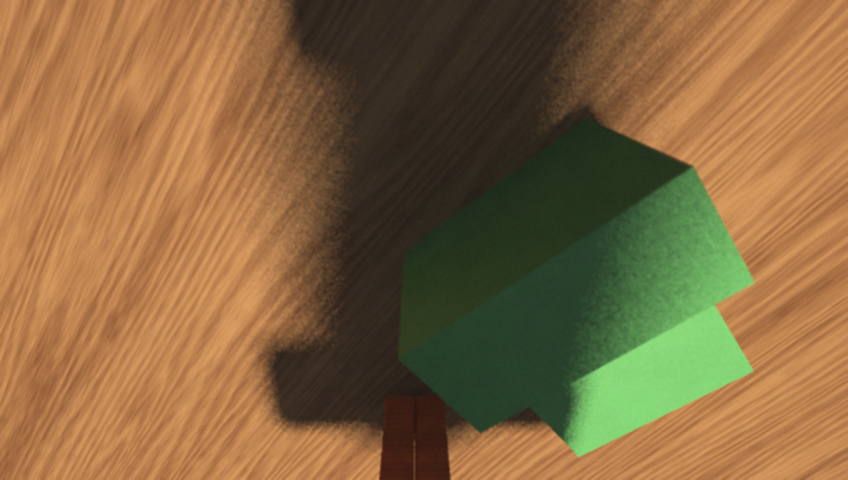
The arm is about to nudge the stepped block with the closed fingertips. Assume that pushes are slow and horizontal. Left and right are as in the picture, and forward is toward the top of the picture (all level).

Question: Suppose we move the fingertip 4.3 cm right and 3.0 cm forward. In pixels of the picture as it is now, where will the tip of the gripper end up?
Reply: [565, 336]

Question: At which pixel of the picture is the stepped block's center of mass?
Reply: [570, 301]

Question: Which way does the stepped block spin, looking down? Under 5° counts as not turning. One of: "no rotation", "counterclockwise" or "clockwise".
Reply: counterclockwise
